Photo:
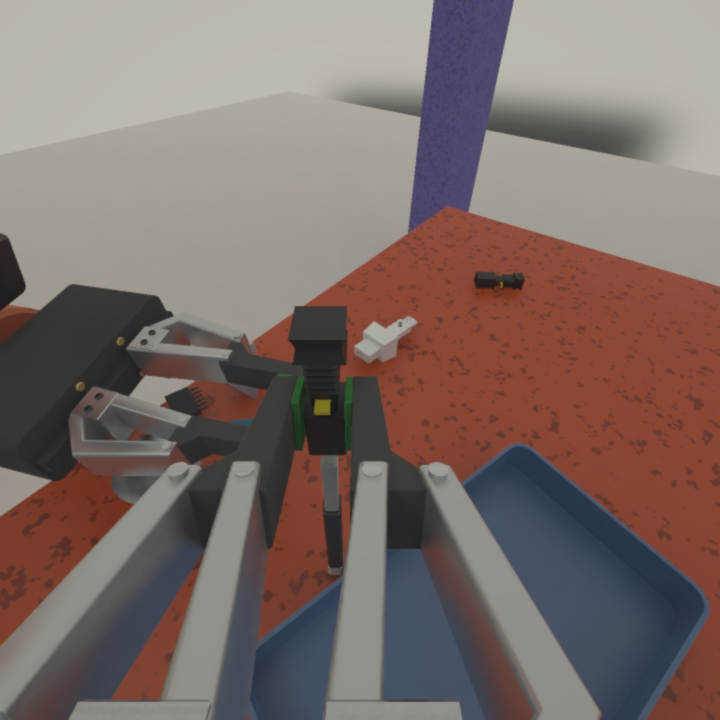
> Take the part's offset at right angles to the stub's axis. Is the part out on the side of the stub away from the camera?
No
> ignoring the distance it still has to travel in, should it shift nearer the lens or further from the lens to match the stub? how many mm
further from the lens, 1.3 mm
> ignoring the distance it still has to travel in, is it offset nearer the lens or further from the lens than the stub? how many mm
nearer the lens, 1.3 mm
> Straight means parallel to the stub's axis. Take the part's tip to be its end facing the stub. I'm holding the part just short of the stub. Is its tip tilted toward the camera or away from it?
Toward the camera.
